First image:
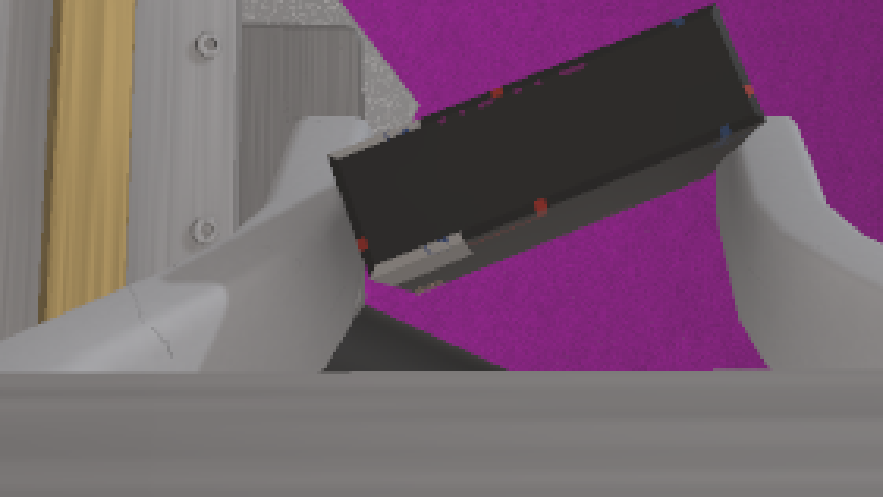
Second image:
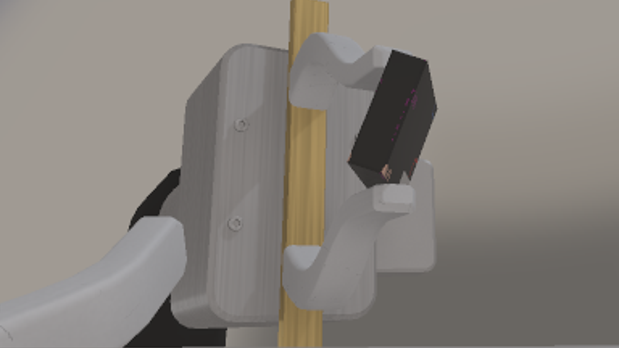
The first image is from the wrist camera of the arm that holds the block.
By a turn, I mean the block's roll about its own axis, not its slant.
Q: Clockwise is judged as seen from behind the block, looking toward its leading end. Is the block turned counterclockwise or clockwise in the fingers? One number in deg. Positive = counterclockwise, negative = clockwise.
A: 21

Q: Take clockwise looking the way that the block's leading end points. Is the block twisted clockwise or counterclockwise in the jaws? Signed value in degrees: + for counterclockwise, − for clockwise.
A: 21

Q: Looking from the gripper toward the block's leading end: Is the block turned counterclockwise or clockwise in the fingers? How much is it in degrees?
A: Counterclockwise, 21°

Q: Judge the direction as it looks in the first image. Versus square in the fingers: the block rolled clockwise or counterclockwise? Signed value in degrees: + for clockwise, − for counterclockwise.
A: -21
